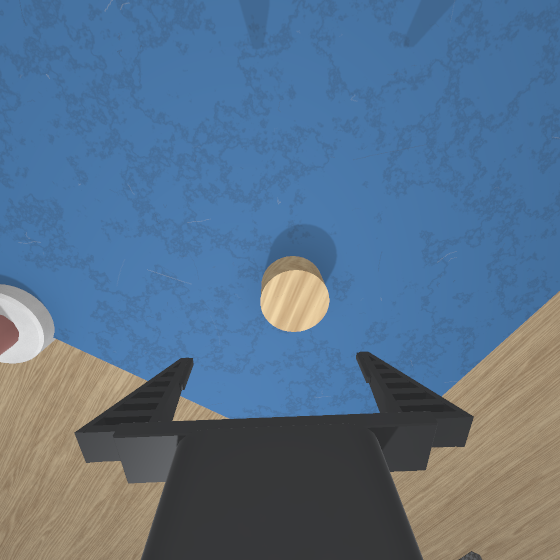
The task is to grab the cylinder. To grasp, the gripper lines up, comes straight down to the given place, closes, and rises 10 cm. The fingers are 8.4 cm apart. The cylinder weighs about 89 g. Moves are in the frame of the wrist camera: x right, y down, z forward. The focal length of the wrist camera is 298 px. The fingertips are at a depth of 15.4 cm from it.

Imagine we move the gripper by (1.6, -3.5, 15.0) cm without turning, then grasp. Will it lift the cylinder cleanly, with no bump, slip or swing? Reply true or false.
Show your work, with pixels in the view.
Open fingertips: (251, 286) and (333, 284)
Their height above the table: 2.2 cm
Way in: clear.
The fingers overlap it by 2.0 cm from their tips.
Width at the pads: 6.4 cm
Once gripped, the pads press on it about 15° from head-on.
Weight: about 89 g
Center of mass: (293, 293), 1.0 cm horizontally from the middle of where it's gripped
The pads can hold that.
Answer: true

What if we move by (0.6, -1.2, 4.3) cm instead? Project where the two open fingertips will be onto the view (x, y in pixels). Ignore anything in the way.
(221, 324) and (348, 320)

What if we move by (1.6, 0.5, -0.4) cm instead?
(222, 374) and (389, 367)
